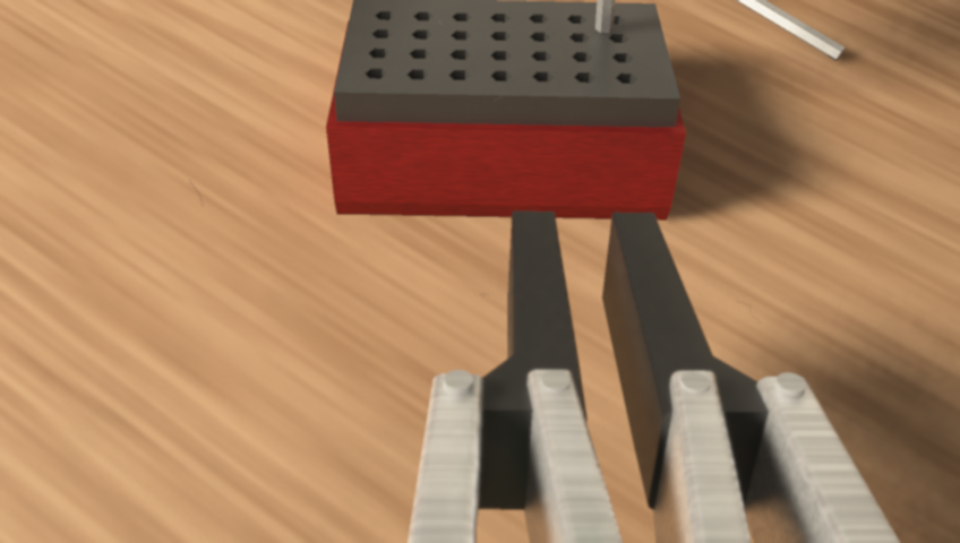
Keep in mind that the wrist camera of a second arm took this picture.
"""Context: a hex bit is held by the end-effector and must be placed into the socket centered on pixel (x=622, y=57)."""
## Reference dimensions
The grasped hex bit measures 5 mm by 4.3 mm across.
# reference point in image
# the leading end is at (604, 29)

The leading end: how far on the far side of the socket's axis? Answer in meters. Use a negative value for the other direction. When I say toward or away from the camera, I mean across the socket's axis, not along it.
0.014

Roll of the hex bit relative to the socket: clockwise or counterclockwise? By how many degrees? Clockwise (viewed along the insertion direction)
Hard to tell from this view: somewhere between 8° clockwise and 20° counterclockwise. A closer look or another angle would help.

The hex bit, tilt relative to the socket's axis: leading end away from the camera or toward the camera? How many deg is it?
Away, 2°

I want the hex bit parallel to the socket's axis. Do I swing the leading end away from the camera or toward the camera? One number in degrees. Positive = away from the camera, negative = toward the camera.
-2

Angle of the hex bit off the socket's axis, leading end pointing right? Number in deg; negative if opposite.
2
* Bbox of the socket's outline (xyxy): [612, 52, 632, 62]
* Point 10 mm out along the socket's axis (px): (627, 24)
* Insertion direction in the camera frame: [-0.02, 0.72, 0.69]

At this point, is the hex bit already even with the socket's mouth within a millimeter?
Yes
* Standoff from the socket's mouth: 0.000 m
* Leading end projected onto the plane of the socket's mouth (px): (604, 30)
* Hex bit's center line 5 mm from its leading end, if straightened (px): (606, 13)
